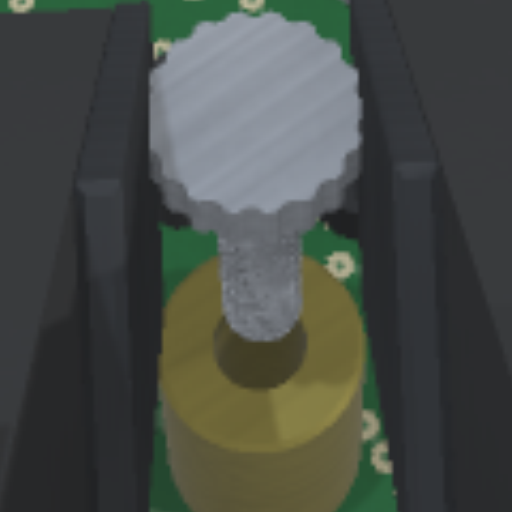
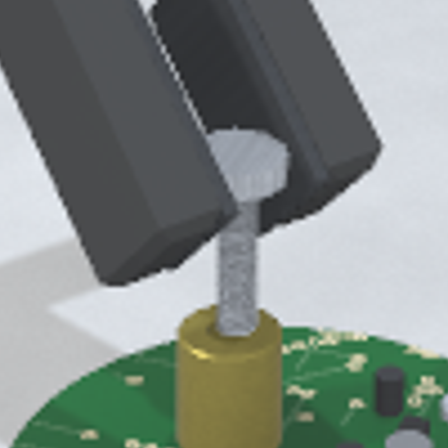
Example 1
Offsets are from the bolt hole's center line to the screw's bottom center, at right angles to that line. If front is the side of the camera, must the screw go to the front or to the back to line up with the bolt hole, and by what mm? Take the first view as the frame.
To the front, 1.8 mm.

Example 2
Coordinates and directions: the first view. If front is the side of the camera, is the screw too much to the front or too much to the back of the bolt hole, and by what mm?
Too much to the back, 1.8 mm.
